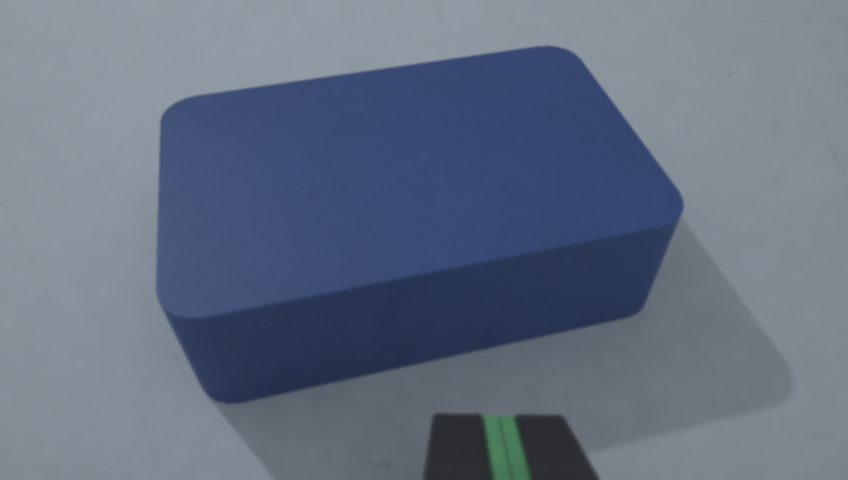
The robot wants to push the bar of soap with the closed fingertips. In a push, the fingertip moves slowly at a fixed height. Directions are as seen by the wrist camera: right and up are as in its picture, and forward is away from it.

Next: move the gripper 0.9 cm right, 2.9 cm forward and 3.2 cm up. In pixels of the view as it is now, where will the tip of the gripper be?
[525, 259]

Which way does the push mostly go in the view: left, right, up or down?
up

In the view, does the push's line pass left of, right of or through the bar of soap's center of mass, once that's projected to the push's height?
Right of it

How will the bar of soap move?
It slides, and turns counterclockwise by about 20° (seen from above).

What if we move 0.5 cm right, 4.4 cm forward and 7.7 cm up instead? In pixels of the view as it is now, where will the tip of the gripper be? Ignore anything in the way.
[499, 49]
